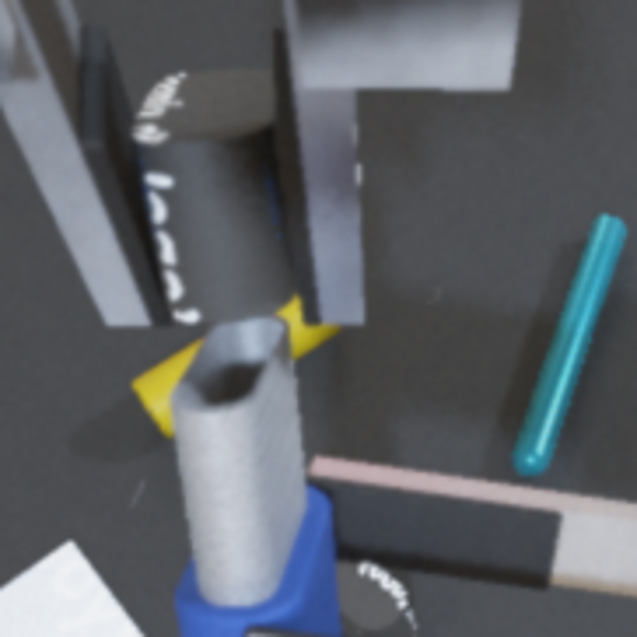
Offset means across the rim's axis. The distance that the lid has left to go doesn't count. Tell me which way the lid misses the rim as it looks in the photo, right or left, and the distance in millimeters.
Right, 2 millimeters
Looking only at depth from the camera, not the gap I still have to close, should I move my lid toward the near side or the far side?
Toward the near side.
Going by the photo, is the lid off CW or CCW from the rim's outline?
It's off 9° CCW.
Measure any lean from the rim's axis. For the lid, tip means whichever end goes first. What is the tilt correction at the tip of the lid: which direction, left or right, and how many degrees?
Left, 3°
